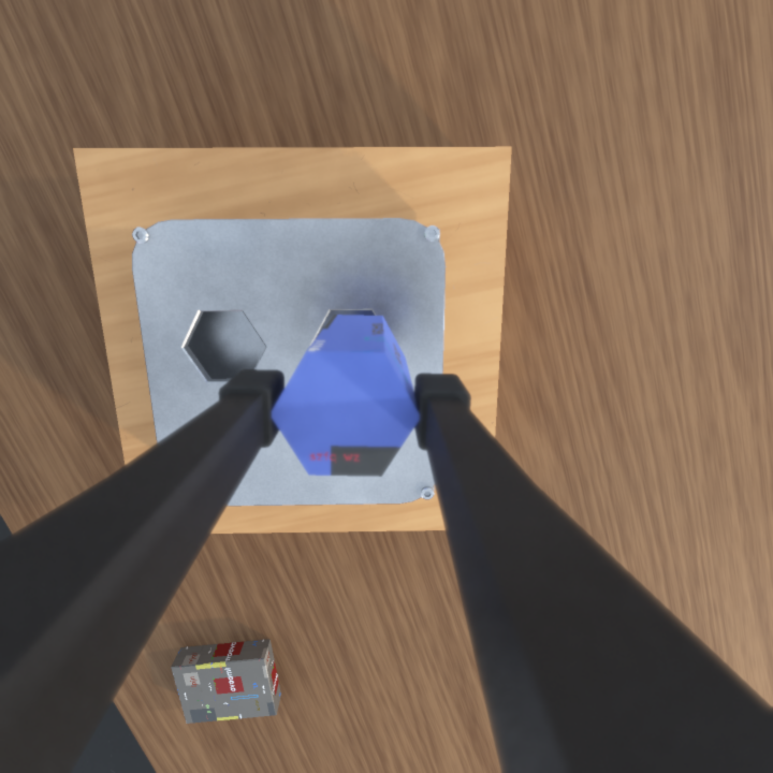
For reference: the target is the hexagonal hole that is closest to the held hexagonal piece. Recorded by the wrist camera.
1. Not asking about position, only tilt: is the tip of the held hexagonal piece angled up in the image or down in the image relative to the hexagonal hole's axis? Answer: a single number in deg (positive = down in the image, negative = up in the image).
0
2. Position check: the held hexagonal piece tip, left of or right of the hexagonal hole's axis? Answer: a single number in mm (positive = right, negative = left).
3.6
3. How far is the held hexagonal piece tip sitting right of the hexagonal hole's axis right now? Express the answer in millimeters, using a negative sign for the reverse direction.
3.6
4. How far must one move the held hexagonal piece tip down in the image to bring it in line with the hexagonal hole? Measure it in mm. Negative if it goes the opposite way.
1.8
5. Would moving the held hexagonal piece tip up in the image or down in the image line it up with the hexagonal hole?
Down
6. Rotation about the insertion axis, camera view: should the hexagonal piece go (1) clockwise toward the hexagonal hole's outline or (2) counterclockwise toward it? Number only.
2
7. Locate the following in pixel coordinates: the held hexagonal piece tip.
(358, 356)
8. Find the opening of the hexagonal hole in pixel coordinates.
(351, 346)
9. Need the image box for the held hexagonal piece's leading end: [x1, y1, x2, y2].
[313, 314, 402, 396]
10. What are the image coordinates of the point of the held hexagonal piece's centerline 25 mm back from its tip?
(354, 374)
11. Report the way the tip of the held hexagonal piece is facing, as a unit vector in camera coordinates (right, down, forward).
[-0.01, -0.26, 0.96]
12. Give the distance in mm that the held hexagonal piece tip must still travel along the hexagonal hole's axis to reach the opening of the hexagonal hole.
Can't tell exactly from nearly end-on: about 16 to 36 mm. A side view would help.
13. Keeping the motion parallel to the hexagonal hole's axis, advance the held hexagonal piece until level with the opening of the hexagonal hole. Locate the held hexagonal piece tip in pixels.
(361, 341)
